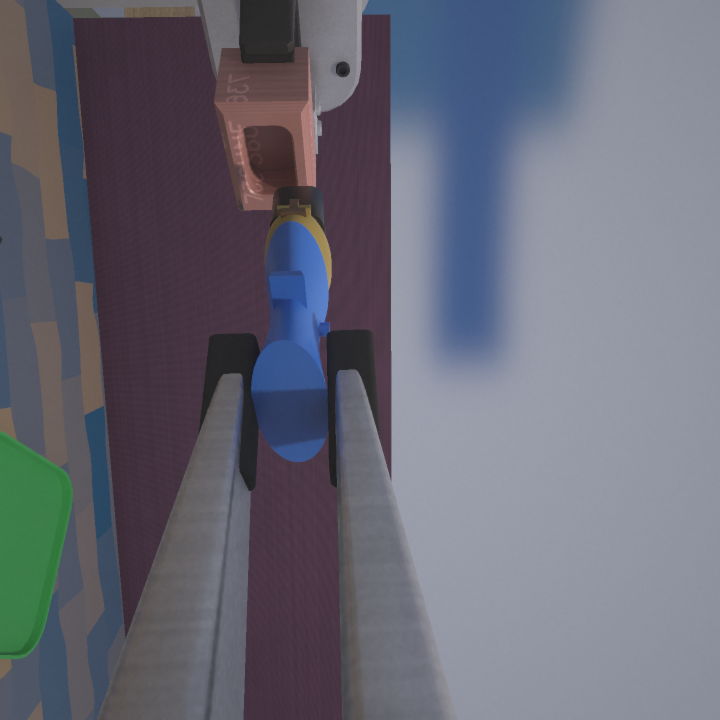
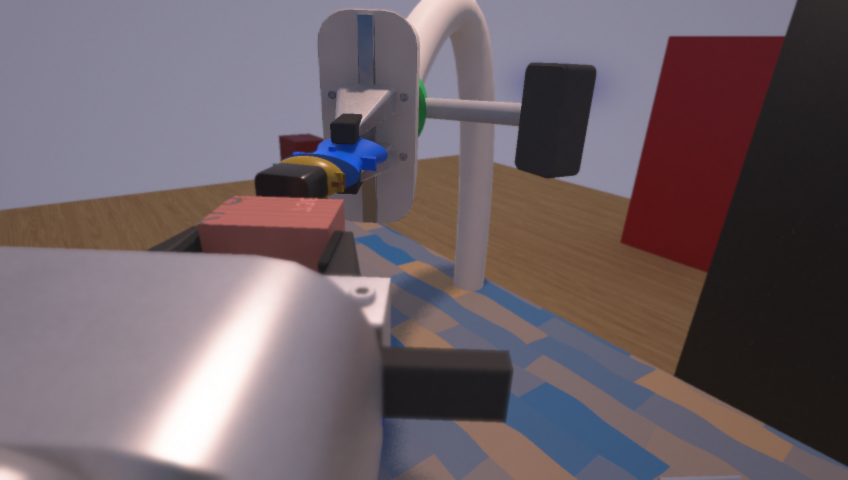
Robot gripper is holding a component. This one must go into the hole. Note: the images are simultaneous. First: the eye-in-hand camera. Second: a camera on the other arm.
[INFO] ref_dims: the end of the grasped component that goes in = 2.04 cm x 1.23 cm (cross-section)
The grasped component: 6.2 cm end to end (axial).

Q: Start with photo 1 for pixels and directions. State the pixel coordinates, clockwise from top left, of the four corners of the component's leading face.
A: [273, 186], [321, 185], [325, 252], [281, 253]
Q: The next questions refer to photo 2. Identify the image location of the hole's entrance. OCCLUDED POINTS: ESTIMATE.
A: [296, 229]
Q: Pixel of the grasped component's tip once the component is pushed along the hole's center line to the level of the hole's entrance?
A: [268, 205]
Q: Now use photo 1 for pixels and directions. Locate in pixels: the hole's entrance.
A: [269, 163]
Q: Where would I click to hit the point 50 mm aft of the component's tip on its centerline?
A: [294, 361]
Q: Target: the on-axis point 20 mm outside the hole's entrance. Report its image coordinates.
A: [265, 219]
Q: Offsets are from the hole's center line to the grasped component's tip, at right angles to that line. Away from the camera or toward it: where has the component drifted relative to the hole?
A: Away from it
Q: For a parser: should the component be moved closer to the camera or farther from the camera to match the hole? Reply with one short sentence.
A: It should be moved closer to the camera.
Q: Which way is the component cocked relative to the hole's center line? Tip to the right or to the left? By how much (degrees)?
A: right, 2°
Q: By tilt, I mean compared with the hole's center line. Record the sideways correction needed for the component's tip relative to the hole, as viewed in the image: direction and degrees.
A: Left, 2°
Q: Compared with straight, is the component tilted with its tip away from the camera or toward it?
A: It's tilted with its tip away from the camera.
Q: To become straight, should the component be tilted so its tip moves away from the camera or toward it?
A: It should be tilted so its tip moves toward the camera.
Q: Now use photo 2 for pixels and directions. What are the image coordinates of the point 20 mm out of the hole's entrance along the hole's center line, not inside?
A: [311, 207]
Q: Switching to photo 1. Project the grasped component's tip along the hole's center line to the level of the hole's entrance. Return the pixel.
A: [301, 186]
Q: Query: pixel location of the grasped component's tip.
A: [300, 221]
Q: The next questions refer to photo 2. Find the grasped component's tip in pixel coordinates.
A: [281, 192]
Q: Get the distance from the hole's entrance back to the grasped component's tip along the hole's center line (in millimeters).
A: 12.8 mm
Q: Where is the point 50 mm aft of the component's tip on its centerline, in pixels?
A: [341, 158]
